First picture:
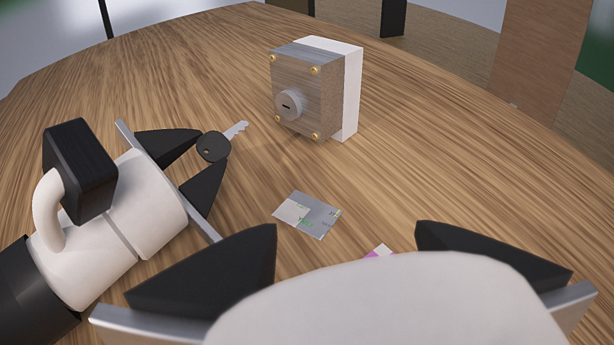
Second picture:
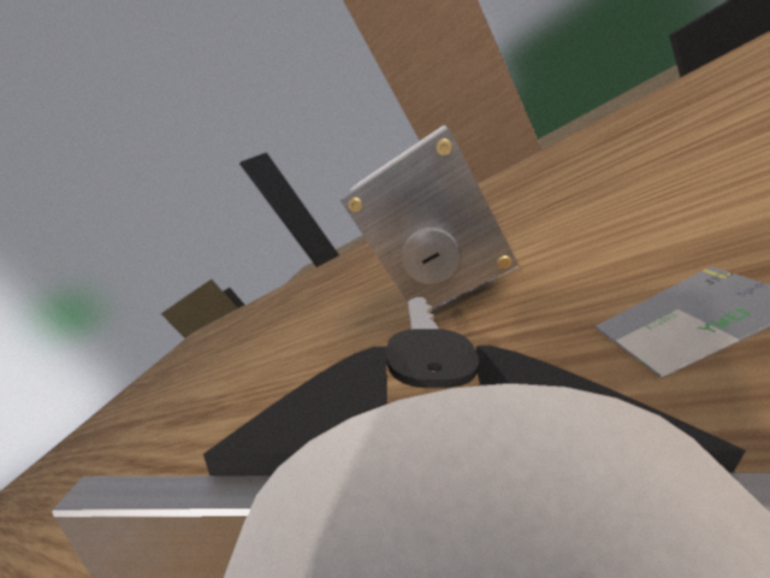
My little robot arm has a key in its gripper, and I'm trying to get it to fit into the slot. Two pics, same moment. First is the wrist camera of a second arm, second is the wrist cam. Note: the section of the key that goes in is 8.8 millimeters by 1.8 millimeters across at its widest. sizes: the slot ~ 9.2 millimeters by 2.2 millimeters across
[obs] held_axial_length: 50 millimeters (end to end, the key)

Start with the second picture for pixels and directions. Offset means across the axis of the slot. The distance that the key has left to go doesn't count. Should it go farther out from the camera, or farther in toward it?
Farther in toward the camera, 2.7 mm.

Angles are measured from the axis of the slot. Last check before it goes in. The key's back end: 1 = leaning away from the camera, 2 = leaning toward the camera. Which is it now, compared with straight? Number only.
2

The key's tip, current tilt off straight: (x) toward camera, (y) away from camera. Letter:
y

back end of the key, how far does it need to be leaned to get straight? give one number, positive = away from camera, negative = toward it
+2°

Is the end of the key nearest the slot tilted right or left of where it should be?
left

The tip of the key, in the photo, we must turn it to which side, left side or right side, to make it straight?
right

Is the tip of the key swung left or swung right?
It's swung left.

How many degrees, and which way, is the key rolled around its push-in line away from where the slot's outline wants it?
32° clockwise.

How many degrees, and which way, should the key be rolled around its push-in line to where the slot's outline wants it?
32° counterclockwise.

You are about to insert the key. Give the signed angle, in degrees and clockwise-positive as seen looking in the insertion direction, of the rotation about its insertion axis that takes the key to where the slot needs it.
-32°

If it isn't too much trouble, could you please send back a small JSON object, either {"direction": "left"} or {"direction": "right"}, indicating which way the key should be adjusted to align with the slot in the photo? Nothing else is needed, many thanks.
{"direction": "right"}

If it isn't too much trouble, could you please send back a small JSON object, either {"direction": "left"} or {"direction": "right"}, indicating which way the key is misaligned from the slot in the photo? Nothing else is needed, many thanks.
{"direction": "left"}
